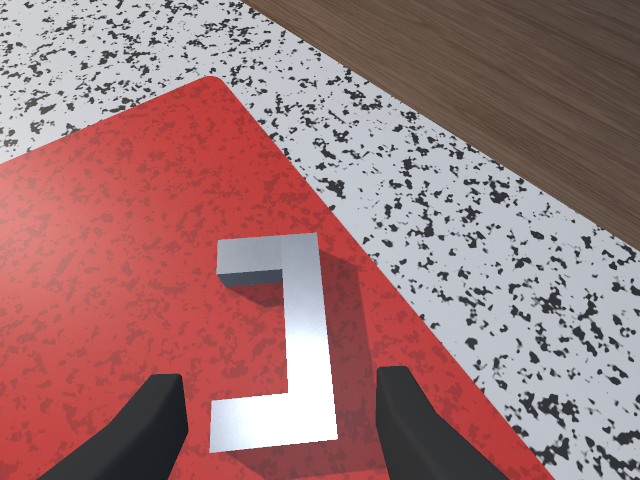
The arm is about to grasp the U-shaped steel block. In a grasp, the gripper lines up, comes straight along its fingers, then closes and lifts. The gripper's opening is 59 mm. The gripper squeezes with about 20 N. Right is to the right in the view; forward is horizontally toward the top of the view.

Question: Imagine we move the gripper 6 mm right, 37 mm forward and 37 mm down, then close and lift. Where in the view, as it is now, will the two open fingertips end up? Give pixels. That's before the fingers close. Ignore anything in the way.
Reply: (239, 314) and (370, 311)

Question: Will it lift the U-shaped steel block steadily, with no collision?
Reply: Yes.

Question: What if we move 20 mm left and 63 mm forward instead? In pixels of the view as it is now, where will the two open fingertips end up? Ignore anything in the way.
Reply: (160, 224) and (313, 221)

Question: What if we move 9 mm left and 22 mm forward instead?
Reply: (169, 331) and (344, 326)
